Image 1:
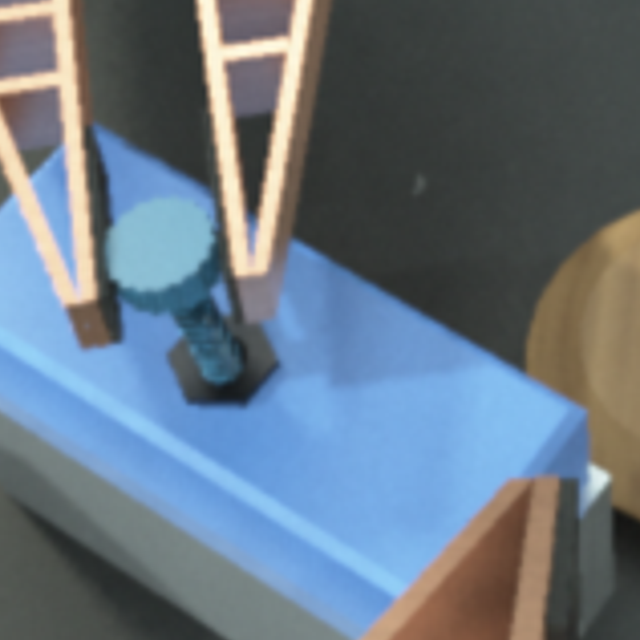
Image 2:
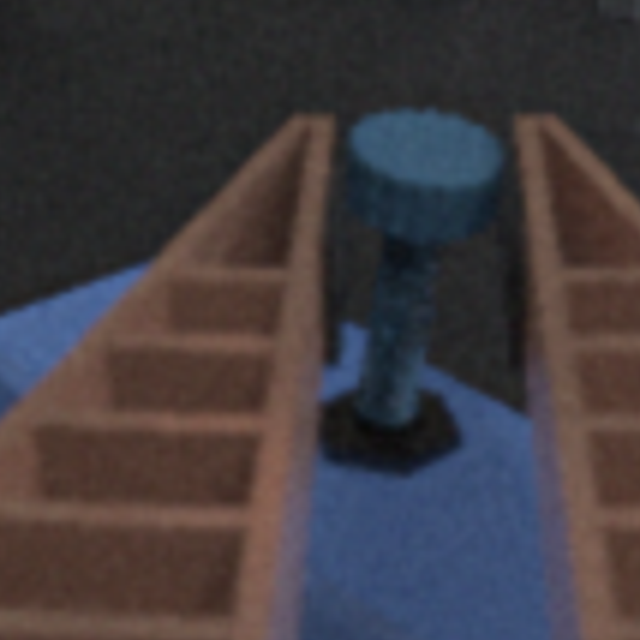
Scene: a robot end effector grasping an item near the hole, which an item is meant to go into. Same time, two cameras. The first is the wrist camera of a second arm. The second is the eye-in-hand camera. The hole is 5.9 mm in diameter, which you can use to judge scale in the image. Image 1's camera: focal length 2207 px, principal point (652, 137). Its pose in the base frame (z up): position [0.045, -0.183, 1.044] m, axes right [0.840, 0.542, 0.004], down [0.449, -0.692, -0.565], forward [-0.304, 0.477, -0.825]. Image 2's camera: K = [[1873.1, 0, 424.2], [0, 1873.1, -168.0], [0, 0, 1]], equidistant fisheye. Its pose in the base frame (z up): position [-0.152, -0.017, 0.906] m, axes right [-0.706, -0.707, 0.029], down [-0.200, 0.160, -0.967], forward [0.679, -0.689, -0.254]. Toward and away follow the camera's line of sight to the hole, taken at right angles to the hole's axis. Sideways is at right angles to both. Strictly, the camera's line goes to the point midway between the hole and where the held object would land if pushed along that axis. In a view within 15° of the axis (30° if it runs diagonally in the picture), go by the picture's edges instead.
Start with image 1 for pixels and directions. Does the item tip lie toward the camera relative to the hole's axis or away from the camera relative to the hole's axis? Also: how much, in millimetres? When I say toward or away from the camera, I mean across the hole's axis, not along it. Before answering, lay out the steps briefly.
Image 1: tip at (223, 364), hole at (221, 356)
Image 2: tip at (385, 406), hole at (385, 419)
Let g be the gap along the axis, d the offset away from image 1's camera, and s the offset to the right in image 1
s ≈ -0.2 mm
In image 1 it looks -0.9 mm out along the axis: 0.51 g + 0.86 d = -0.9
In image 2 it looks 1.1 mm out along the axis: 0.84 g - 0.53 d - 0.09 s = 1.1
Solving: g = 0.5 mm, d = -1.3 mm
=> 1.3 mm toward
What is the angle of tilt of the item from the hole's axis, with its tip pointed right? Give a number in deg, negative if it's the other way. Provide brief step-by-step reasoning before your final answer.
Tip at (223, 364)
20 mm back along its center line: (170, 266)
If it were straight, that would be at (193, 273)
The difference has a component of 19.5 px left
At about 9.71 px/mm, that's 19.5 / 9.71 = 2.0 mm
Its top leans asin(2.0 / 20) = 6° that way, so its tip points right
=> 6
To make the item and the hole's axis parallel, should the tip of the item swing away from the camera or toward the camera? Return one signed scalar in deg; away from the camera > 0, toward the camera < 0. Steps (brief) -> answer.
If it were straight, the item would be seen about 30° from end-on
It's seen about 36° from end-on
Its top leans 36 - 30 = 6° away from the camera, so its tip points toward the camera
=> 6
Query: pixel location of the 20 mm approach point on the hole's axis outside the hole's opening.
(192, 265)
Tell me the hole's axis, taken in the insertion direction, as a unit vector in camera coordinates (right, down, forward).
[0.00, 0.57, 0.82]
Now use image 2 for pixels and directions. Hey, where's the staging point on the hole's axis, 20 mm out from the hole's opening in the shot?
(391, 200)
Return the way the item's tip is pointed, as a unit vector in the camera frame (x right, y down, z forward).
[-0.14, 0.94, 0.32]
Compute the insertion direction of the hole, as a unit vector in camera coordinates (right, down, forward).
[-0.03, 0.97, 0.25]
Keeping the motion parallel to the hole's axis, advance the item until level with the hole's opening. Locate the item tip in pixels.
(385, 411)
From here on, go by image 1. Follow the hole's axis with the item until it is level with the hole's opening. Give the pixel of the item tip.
(223, 366)
